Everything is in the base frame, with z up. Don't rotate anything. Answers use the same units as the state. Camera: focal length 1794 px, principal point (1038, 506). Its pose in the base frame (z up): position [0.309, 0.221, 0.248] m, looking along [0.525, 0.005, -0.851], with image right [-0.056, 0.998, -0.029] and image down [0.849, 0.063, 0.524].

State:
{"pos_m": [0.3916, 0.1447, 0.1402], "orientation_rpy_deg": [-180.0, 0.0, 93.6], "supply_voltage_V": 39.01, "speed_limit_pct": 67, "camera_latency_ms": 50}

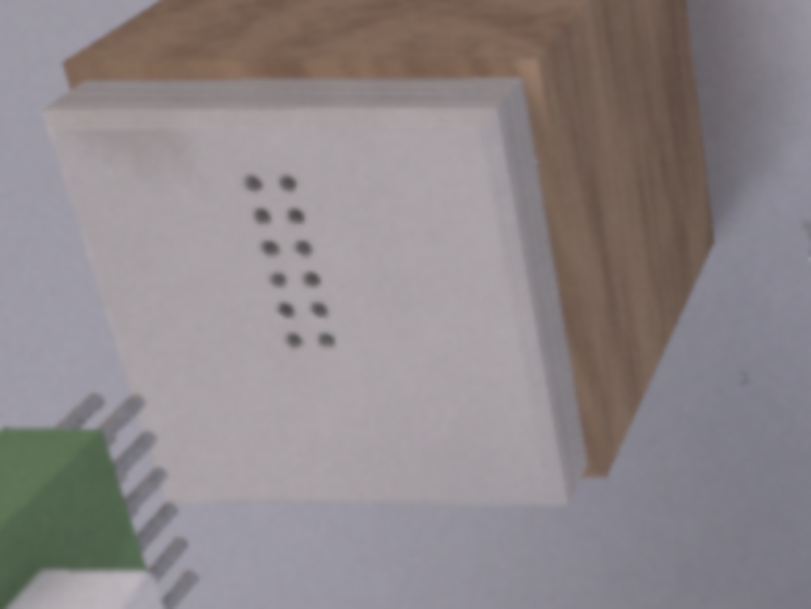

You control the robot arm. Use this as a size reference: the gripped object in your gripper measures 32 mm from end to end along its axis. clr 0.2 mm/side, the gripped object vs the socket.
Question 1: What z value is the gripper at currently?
0.1402 m

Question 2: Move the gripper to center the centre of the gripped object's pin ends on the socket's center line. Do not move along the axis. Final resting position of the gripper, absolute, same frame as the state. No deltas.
[0.3882, 0.1427, 0.1402]

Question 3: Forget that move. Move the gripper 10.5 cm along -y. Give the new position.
[0.3916, 0.0397, 0.1402]
